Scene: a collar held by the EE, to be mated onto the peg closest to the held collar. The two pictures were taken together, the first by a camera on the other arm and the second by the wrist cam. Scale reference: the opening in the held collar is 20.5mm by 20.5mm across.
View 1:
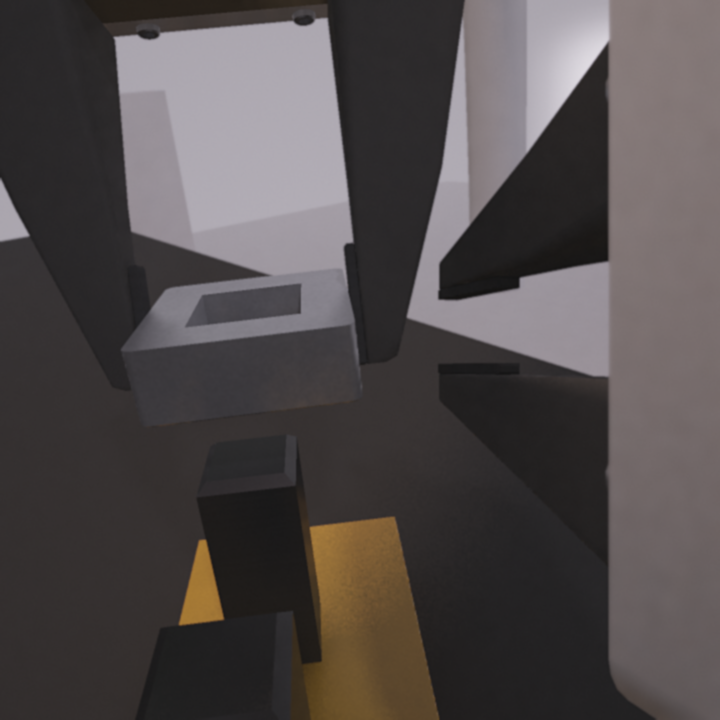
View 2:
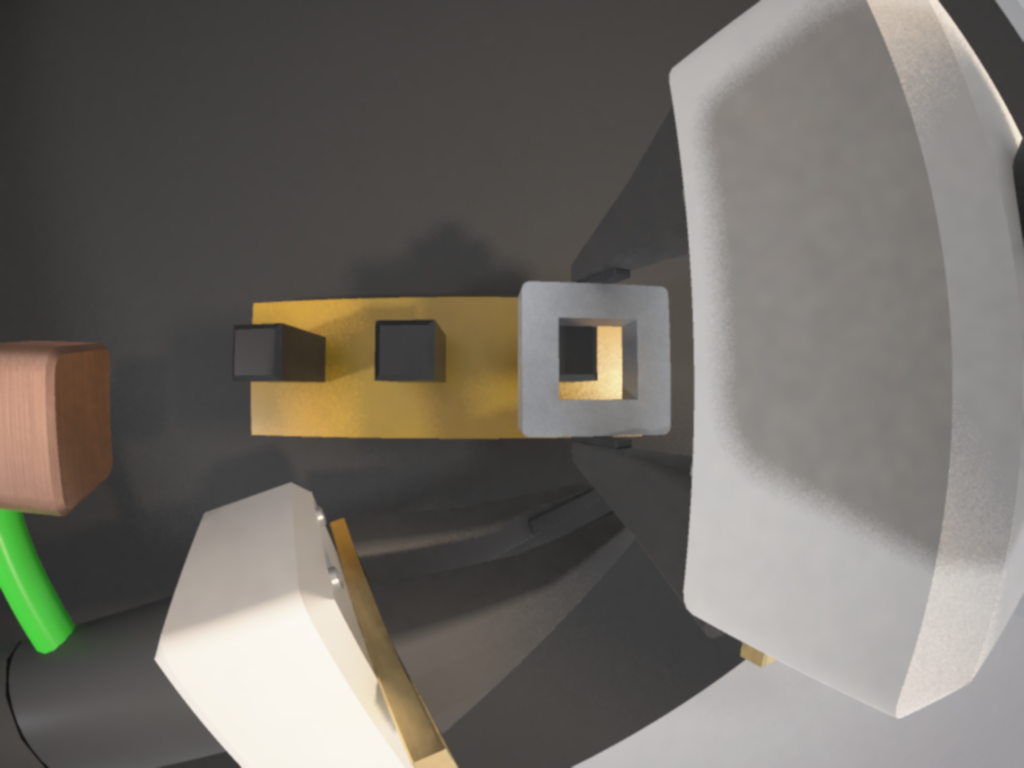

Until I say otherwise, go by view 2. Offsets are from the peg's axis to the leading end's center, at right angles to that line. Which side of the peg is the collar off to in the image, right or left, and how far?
Right, 2 mm
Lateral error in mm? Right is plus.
2 mm
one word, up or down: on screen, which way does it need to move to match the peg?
up
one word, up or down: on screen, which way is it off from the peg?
down
